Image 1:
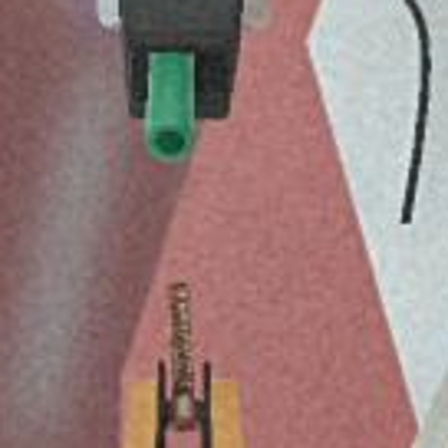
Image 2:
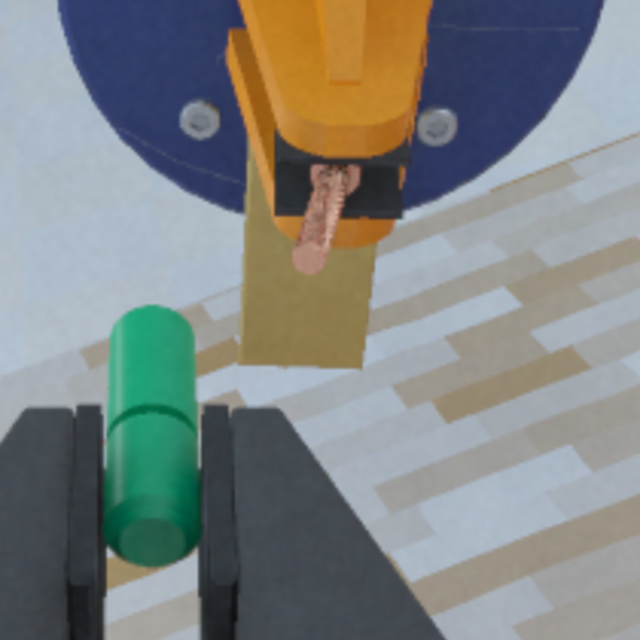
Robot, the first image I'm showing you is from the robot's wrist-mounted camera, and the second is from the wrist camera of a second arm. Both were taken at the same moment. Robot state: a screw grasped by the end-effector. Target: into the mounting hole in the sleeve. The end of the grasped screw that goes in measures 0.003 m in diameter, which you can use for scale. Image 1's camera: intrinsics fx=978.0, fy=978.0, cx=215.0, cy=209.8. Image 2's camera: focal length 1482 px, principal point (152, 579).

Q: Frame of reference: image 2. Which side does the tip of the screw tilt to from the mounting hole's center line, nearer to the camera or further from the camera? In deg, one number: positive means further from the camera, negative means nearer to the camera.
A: -4
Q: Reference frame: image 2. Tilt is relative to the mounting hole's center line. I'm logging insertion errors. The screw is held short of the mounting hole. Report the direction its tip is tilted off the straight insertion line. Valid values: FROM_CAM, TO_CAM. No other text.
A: TO_CAM
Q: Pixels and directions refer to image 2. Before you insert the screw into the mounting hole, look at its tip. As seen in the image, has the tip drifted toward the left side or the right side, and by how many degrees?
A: The left side, 13 degrees
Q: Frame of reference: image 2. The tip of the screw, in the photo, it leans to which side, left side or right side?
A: left
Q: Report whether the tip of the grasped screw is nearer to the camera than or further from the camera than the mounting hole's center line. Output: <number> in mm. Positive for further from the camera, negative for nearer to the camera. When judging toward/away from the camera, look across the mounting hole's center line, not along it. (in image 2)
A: 2.5
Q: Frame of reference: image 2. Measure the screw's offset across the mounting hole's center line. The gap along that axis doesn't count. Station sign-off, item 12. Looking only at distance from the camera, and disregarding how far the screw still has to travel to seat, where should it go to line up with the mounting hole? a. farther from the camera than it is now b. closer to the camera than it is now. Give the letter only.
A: b
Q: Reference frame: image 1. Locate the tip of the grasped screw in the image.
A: (177, 285)
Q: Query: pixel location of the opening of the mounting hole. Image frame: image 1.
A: (169, 142)
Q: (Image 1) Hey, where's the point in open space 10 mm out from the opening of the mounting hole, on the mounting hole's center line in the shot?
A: (168, 190)
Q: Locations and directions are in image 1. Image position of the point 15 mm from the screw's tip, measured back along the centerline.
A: (182, 388)
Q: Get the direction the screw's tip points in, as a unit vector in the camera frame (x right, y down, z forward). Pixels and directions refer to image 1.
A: [-0.06, -0.81, 0.59]
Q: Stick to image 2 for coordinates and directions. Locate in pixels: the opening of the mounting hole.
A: (152, 338)
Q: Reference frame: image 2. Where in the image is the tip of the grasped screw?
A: (308, 259)
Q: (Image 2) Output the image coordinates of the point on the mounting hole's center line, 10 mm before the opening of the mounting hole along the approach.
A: (152, 270)
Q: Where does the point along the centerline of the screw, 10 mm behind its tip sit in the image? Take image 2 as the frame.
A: (324, 208)
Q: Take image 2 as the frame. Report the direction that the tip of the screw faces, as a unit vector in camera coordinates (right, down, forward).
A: [-0.23, 0.63, -0.74]
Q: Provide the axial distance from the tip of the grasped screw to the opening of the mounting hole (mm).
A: 13.6
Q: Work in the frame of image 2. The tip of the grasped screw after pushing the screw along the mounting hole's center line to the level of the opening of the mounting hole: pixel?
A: (321, 351)
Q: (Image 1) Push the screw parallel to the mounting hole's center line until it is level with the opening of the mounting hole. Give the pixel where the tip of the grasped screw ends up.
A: (178, 217)
